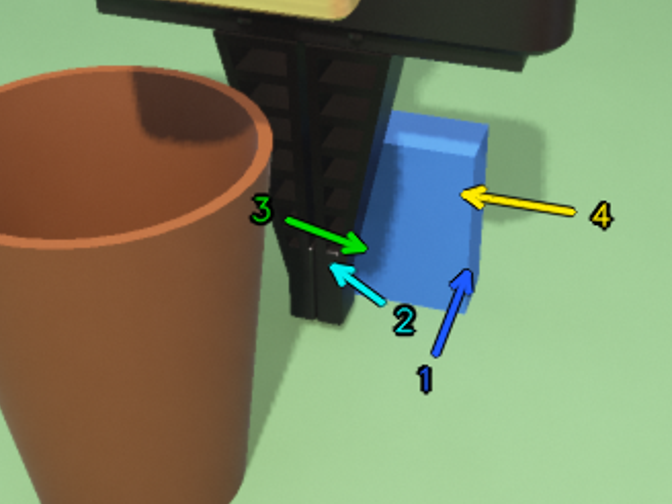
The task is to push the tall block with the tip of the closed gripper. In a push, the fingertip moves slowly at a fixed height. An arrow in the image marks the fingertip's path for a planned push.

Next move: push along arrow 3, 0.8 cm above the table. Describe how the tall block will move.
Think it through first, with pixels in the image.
The push goes from [288, 220] to [362, 248].
In the image, it goes mostly right.
The center of mass is at [407, 210]. Projected to the push's height, it's at [406, 266].
The push's line passes through the center of mass.
Pushing right, through the center of mass, slides it with almost no turn.
Answer: It slides along with almost no turn.
